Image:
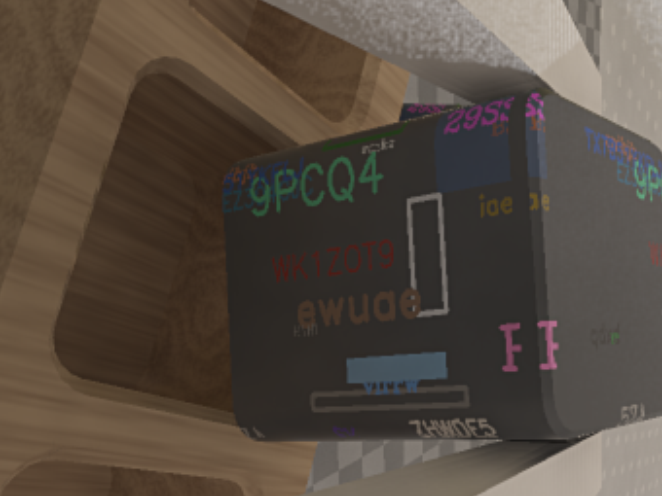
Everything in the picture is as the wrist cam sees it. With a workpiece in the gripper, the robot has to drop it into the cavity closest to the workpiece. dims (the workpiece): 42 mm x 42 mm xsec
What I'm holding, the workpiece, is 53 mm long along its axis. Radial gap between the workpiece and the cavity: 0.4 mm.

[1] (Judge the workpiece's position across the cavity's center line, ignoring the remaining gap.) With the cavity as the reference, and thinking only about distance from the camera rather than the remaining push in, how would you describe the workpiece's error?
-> Further from the camera than the target
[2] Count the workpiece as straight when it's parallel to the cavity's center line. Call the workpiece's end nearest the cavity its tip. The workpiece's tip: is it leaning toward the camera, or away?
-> away
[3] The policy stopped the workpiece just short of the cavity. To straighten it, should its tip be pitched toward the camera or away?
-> Its tip should be pitched toward the camera.
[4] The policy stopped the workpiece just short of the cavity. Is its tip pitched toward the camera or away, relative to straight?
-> Its tip is pitched away from the camera.
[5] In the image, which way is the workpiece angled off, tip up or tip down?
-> Tip down
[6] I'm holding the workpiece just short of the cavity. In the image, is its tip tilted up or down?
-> Down
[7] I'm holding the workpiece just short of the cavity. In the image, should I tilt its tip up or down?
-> Up
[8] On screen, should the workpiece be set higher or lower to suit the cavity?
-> higher
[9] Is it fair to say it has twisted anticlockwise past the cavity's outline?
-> Yes
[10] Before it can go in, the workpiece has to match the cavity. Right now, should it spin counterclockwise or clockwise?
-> clockwise
